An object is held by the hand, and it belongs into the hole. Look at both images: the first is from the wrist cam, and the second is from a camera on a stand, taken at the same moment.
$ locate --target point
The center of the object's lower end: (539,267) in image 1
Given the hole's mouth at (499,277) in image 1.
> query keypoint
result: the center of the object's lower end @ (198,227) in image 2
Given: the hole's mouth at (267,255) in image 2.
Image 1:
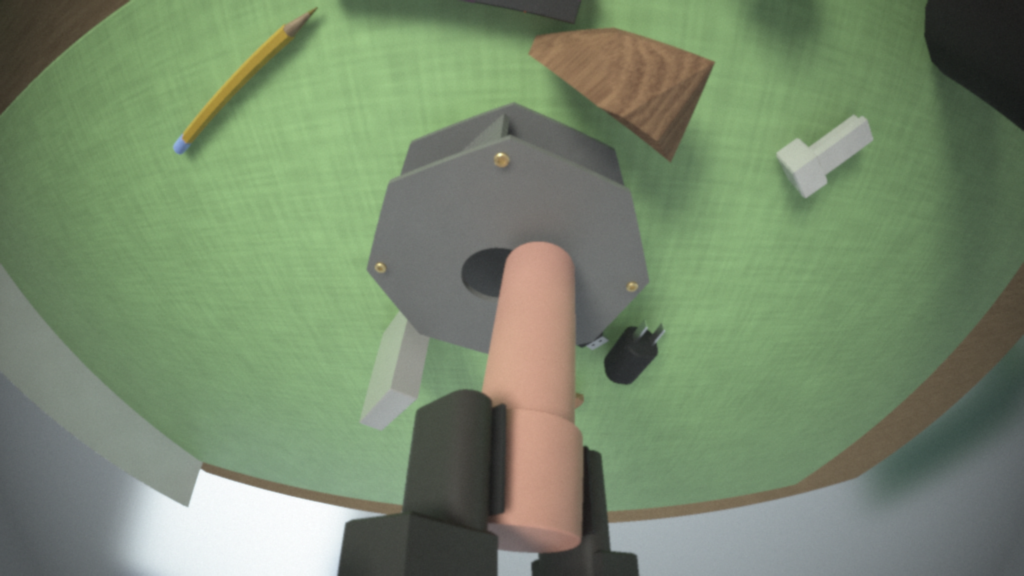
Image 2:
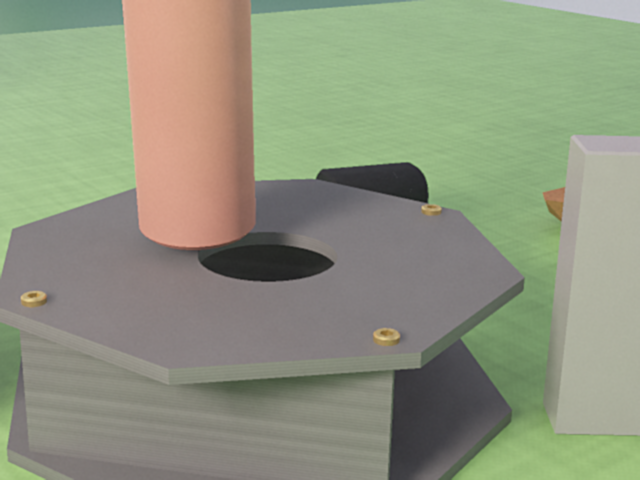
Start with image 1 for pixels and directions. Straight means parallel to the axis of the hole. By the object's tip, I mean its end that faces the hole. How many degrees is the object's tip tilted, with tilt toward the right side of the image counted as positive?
4°
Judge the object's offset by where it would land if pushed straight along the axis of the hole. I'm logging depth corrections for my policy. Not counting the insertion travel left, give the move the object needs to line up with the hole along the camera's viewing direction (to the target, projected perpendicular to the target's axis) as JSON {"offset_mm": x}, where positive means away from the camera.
{"offset_mm": 9.7}
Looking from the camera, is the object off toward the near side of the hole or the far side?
Near side
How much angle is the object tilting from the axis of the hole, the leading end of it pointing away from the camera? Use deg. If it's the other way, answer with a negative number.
4
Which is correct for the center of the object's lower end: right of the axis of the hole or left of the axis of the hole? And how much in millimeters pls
right, 17.1 mm
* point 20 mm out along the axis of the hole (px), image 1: (496,312)
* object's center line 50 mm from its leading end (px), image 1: (531,365)
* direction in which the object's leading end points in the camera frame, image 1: [0.09, -0.66, 0.74]
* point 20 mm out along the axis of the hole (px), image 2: (268,175)
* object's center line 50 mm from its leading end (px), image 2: (188,26)
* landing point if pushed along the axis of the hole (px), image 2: (198,241)
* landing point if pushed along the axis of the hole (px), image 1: (539,261)
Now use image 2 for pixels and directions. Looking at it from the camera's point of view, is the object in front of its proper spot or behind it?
behind
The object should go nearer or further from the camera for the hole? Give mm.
Nearer, 10.2 mm.
